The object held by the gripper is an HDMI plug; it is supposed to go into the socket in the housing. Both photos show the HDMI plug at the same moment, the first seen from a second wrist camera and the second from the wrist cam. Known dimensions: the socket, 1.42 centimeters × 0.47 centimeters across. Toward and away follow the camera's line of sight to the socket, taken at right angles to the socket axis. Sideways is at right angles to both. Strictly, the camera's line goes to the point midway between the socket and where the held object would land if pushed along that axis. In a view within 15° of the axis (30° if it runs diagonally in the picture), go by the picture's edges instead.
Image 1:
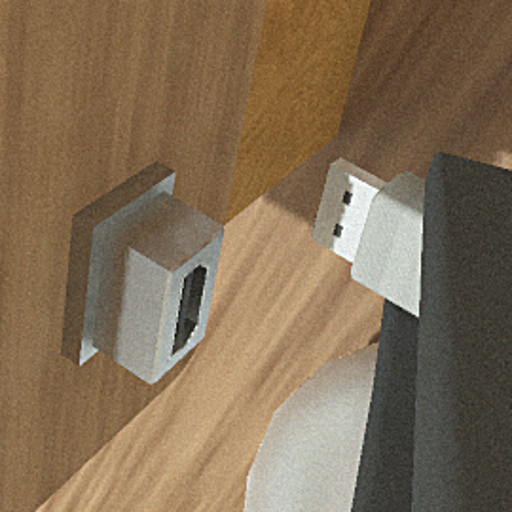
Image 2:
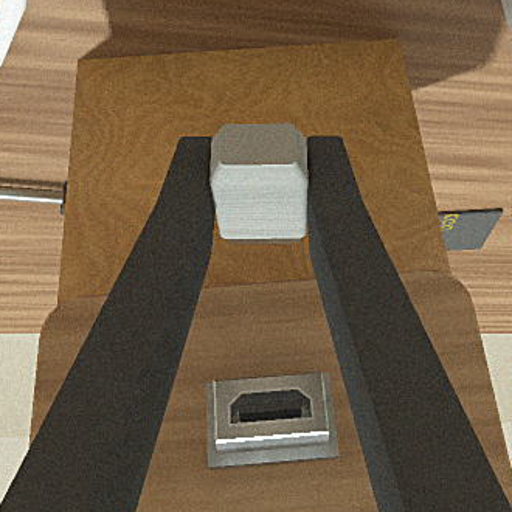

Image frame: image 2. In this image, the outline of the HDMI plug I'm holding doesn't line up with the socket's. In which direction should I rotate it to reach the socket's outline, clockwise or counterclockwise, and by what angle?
Counterclockwise, 4°.

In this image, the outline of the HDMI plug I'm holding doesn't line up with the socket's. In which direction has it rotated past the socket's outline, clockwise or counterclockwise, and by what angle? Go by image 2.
Clockwise, 4°.

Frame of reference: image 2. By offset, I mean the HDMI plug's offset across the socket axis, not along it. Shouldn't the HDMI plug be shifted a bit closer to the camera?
Yes

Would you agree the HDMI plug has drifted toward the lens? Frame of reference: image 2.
No

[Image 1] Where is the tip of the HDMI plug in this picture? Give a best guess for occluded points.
[327, 195]

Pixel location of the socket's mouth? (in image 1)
[189, 307]

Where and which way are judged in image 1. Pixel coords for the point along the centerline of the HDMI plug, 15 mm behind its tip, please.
[410, 241]

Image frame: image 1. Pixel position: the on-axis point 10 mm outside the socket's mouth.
[254, 347]

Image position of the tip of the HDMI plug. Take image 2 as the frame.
[264, 233]

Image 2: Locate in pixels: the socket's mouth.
[270, 405]

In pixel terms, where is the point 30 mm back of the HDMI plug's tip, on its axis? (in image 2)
[259, 165]

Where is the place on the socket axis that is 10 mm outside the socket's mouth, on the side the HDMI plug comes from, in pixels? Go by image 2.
[269, 391]

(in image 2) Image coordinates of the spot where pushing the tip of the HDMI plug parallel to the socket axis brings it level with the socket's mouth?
[264, 233]

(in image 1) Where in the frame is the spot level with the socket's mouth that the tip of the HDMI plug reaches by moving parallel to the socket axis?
[325, 194]
